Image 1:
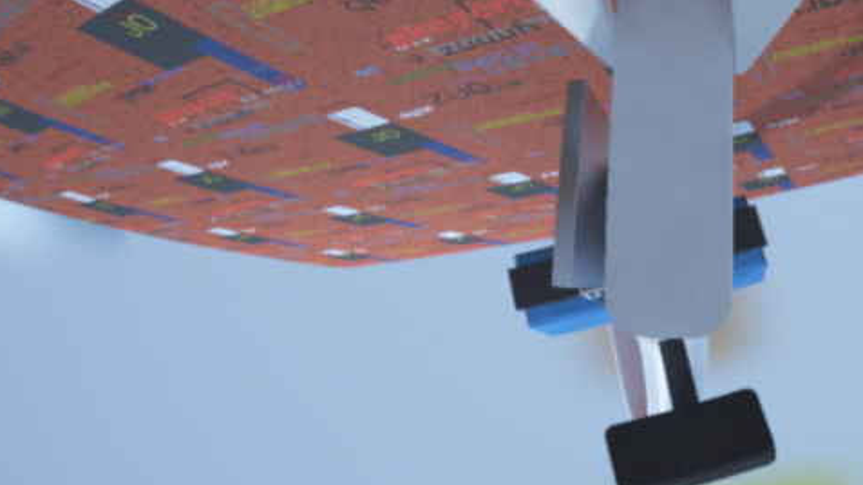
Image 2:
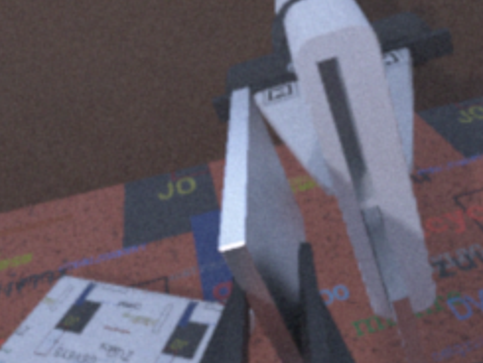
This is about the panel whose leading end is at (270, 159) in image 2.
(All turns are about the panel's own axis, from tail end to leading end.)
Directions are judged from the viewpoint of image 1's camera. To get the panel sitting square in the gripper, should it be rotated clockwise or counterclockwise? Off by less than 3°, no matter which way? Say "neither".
counterclockwise
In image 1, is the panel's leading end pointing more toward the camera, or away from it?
toward
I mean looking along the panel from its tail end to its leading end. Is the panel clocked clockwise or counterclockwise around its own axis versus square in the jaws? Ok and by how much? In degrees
counterclockwise, 18.1°
